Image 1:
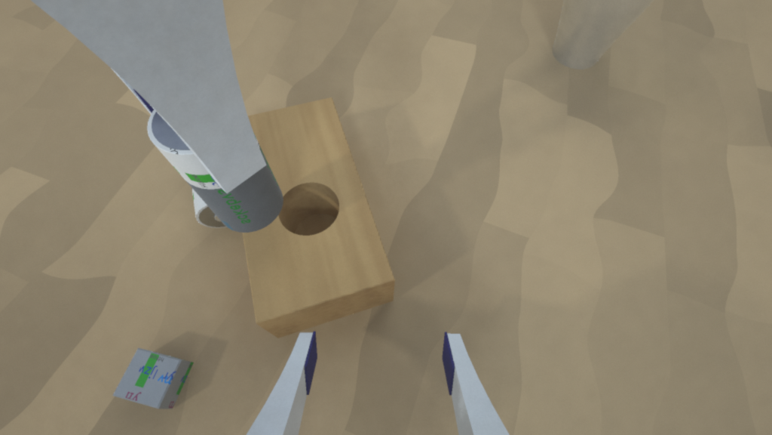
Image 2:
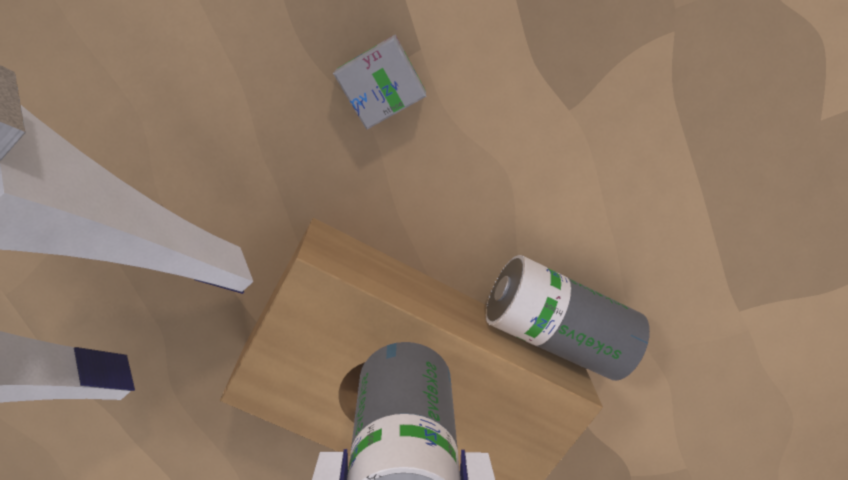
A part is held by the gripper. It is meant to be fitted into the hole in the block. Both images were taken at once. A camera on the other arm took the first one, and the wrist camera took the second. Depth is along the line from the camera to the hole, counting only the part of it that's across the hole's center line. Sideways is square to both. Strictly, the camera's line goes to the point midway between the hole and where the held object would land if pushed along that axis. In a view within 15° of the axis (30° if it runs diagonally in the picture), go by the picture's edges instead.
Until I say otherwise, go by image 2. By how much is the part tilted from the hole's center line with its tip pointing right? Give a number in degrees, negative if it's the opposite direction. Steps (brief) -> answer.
Tip at (405, 380)
30 mm back along its center line: (404, 452)
If it were straight, that would be at (404, 452)
The difference has a component of 0.0 px left
At about 4.11 px/mm, that's 0.0 / 4.11 = 0.0 mm
Its tail end leans asin(0.0 / 30) = 0° that way
So: 0

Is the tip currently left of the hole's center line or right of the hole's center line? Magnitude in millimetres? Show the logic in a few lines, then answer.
Tip at (405, 380), hole at (382, 396)
Gap along the axis ≈ 19.3 mm
Pushed straight in, it lands at (406, 344)
Its miss has a component of 21.6 px right
Scale that way ≈ 3.14 px/mm
Offset = 21.6 / 3.14 = 6.9 mm
So: right, 6.9 mm

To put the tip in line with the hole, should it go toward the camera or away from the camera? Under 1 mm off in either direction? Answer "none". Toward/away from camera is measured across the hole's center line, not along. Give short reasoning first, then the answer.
Image 2: tip at (405, 380), hole at (382, 396)
Image 1: tip at (251, 204), hole at (308, 207)
Let g be the gap along the axis, d the offset away from image 2's camera, and s the offset to the right in image 2
s ≈ 6.9 mm
In image 2 it looks -4.8 mm out along the axis: 0.59 g + 0.81 d - 0.02 s = -4.8
In image 1 it looks -21.0 mm across the axis (right is positive): 0.93 d - 0.36 s = -21.0
Solving: g = 19.4 mm, d = -19.9 mm
So: away

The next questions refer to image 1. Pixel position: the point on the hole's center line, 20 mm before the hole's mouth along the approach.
(300, 184)

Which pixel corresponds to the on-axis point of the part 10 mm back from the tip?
(242, 191)

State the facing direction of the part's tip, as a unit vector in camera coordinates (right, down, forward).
[-0.02, 0.47, 0.88]

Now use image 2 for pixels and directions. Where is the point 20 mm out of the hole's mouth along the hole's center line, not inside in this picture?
(379, 437)

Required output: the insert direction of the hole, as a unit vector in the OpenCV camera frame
[-0.02, -0.38, 0.92]

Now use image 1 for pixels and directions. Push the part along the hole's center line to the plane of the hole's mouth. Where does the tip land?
(264, 225)
